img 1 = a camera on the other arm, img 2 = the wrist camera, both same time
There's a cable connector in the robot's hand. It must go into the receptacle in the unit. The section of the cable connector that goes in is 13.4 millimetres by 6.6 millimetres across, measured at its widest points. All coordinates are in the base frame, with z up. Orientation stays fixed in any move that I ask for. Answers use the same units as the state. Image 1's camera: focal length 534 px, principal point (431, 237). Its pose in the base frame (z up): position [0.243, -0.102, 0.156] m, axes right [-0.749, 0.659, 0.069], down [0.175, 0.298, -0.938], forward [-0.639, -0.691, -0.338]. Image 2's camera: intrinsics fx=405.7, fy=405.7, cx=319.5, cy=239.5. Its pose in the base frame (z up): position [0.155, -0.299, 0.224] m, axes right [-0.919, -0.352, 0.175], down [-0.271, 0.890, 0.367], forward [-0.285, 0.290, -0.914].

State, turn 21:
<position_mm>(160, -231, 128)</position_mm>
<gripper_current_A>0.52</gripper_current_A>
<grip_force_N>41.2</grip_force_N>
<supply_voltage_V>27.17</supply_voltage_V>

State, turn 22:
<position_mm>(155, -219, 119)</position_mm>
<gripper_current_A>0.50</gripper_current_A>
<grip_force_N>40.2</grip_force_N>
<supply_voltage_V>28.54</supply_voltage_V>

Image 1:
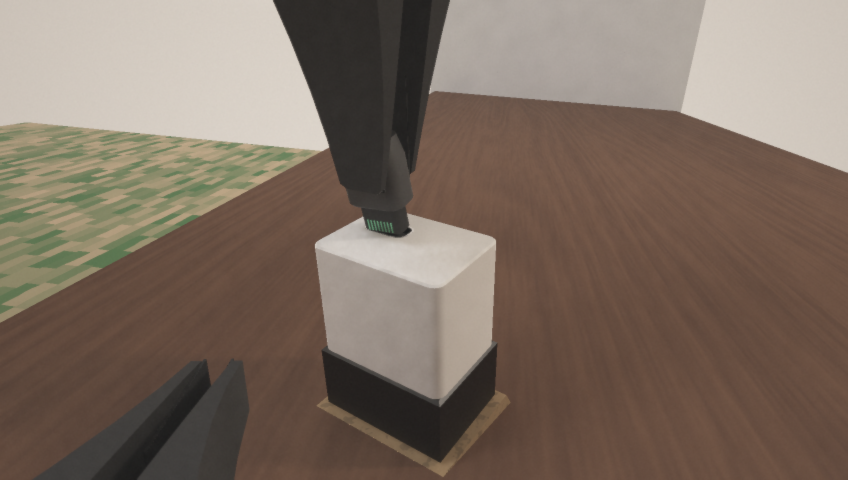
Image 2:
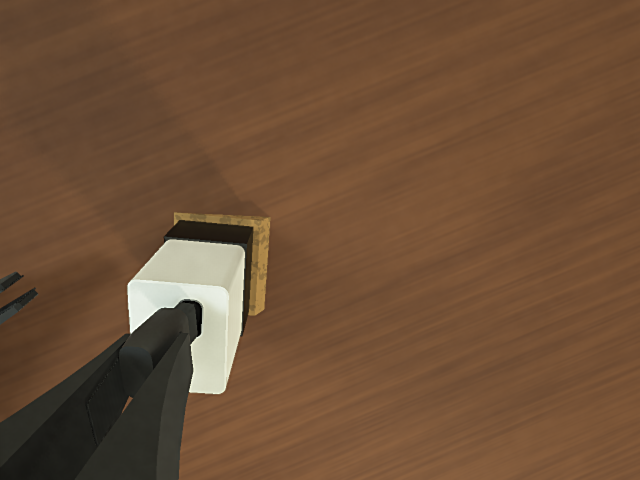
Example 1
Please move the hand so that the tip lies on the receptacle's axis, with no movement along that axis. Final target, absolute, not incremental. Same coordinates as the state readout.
(154, -219, 119)
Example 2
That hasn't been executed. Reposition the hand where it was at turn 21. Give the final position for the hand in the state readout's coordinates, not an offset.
(160, -231, 128)
